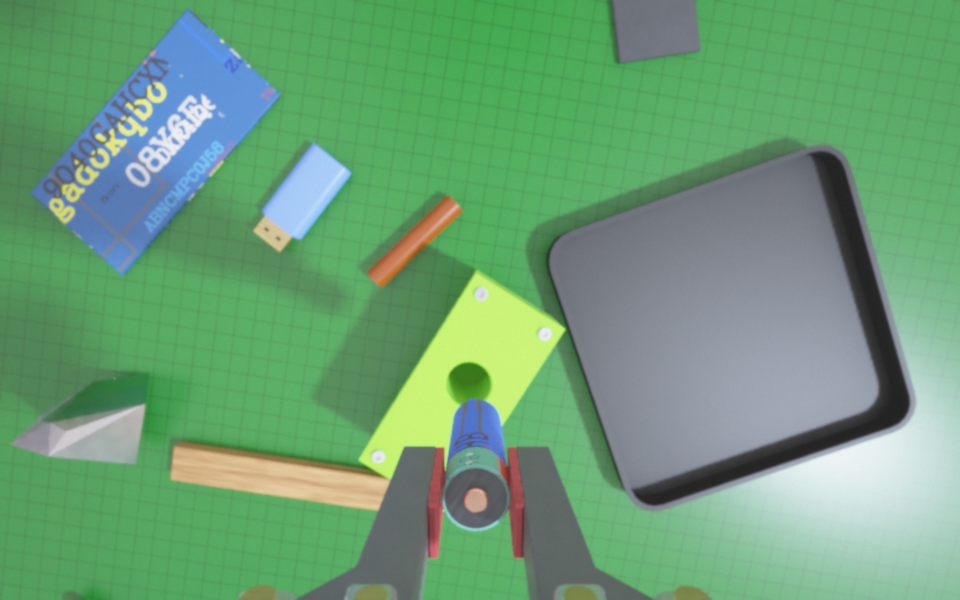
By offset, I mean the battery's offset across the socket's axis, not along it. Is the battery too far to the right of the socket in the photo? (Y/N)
Y
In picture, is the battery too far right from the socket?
Yes
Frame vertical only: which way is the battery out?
Toward the bottom
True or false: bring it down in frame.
False
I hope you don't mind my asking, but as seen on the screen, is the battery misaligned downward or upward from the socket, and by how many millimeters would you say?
Downward, 0.9 mm
